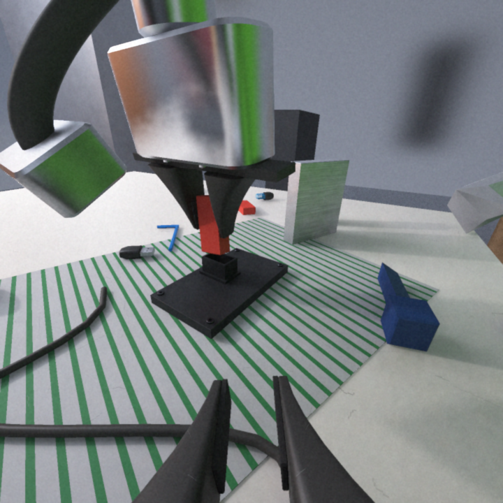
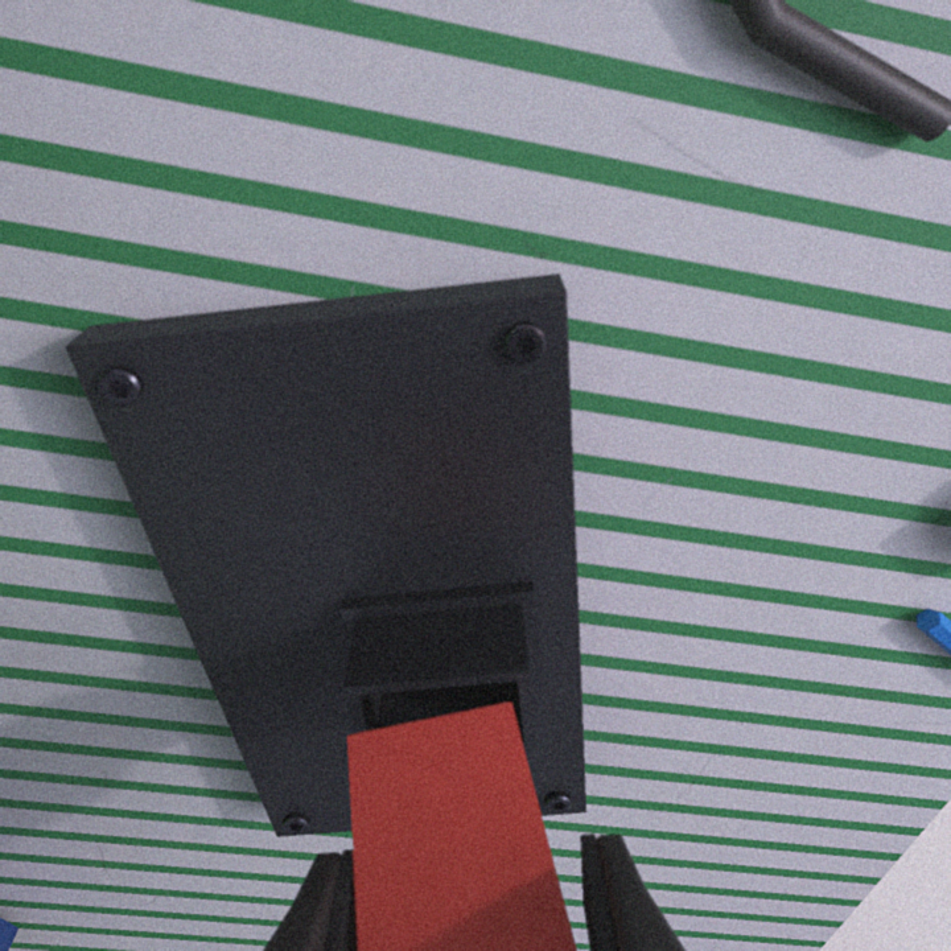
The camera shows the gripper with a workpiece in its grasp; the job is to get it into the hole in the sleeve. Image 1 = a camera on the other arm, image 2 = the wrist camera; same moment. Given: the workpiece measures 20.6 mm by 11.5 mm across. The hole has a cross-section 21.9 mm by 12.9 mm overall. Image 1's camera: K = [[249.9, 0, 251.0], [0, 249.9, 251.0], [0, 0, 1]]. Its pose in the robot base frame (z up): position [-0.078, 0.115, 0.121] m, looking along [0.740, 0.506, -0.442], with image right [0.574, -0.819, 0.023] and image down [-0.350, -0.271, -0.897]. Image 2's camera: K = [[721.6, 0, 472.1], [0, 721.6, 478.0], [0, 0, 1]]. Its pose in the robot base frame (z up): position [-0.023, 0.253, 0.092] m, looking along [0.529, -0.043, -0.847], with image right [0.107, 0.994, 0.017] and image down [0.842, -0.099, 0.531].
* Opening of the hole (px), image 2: [443, 719]
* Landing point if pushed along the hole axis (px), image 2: [436, 698]
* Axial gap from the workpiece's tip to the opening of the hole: 7.0 mm
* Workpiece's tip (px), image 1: [215, 251]
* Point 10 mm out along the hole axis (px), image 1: [218, 246]

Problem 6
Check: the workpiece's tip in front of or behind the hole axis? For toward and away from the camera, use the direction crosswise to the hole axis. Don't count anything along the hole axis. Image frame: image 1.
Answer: In front
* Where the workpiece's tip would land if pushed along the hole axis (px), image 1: [216, 259]

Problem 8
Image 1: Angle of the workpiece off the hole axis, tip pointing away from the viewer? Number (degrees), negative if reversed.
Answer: -11

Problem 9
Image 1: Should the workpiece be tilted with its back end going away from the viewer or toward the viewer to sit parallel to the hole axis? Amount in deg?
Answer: Toward, 11 deg

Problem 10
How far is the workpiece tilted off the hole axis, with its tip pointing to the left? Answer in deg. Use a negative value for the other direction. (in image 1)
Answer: -2
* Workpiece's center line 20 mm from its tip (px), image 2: [460, 905]
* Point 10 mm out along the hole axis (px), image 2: [442, 782]
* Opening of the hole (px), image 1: [219, 257]
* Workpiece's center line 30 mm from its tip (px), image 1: [212, 214]
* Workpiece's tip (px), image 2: [434, 741]
